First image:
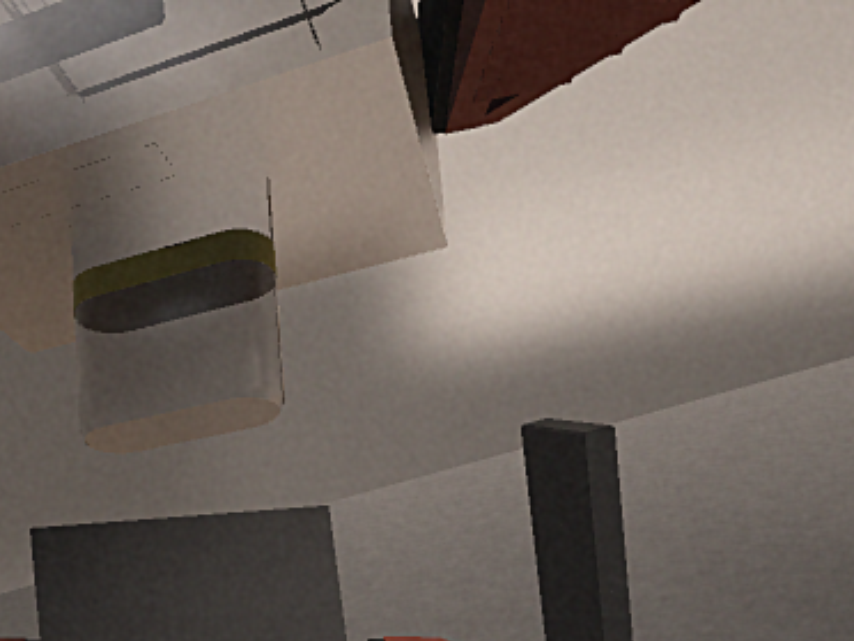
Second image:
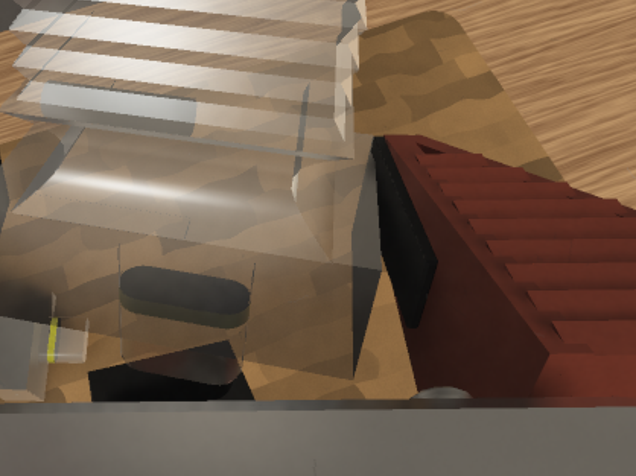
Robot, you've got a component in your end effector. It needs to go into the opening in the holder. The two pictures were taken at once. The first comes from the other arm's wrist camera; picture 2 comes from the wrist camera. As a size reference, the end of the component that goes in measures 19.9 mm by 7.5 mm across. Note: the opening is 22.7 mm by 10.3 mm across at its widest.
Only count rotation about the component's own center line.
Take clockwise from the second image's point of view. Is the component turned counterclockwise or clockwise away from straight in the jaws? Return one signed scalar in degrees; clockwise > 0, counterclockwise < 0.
+12
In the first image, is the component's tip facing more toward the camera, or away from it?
toward
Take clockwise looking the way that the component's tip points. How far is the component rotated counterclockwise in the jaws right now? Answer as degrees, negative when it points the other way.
-12
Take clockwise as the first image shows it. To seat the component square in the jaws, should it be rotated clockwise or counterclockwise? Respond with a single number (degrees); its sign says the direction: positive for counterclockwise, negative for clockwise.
-12
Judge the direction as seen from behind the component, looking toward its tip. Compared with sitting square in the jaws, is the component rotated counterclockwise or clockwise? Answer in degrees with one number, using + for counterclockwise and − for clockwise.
-12
